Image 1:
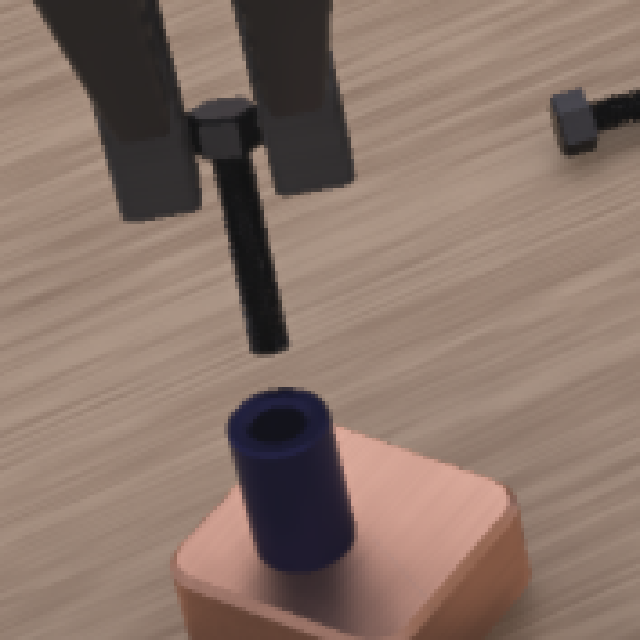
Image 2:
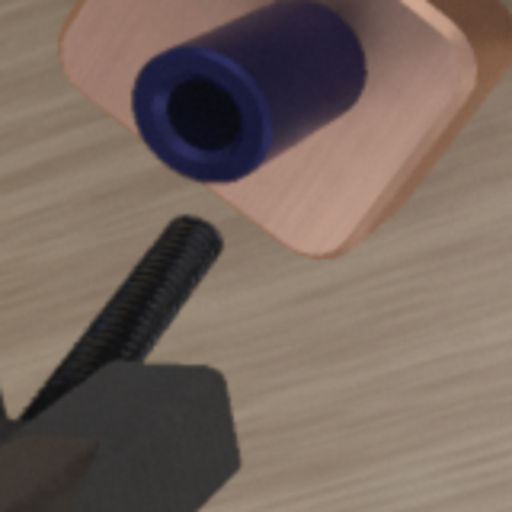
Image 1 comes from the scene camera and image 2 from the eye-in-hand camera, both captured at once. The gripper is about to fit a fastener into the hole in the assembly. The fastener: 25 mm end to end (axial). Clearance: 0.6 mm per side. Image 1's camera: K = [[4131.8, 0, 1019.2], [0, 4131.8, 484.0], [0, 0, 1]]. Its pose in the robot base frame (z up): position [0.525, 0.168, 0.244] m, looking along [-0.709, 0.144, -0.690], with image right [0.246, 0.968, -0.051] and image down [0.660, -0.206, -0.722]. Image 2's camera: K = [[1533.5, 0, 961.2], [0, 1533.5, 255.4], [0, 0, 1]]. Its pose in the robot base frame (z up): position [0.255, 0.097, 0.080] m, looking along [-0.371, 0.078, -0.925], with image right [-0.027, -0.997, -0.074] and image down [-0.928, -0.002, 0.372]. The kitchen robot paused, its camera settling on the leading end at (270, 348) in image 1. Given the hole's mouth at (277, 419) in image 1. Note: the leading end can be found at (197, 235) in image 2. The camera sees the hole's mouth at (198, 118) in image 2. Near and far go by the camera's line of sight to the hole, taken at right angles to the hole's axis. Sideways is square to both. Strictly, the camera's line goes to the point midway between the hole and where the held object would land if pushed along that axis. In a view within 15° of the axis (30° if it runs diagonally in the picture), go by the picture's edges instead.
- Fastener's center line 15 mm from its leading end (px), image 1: (241, 204)
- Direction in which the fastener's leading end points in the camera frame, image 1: [0.10, 0.89, 0.44]
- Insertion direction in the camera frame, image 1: [0.05, 0.72, 0.69]
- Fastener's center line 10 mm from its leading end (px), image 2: (125, 332)
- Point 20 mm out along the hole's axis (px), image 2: (11, 219)
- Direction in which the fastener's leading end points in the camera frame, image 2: [0.08, -0.63, 0.77]
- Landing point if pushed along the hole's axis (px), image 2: (213, 224)
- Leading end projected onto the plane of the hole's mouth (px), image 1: (274, 365)
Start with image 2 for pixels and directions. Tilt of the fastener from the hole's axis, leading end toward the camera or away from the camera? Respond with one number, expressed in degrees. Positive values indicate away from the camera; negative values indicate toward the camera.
-10
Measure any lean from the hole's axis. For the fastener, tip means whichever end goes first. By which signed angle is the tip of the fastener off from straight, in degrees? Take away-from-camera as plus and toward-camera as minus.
-10°
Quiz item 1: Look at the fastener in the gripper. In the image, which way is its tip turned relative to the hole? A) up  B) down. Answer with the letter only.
A
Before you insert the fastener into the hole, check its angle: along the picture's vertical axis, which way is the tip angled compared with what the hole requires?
Up
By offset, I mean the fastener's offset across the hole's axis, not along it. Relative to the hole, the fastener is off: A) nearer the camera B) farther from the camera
B
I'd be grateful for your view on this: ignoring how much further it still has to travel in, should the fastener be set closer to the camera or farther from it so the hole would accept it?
closer
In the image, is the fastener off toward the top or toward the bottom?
Bottom
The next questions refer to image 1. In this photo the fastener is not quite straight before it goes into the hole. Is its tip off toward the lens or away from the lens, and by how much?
Toward the lens, 18°
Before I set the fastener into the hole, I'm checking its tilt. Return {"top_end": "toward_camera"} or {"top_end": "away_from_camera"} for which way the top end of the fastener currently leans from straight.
{"top_end": "away_from_camera"}
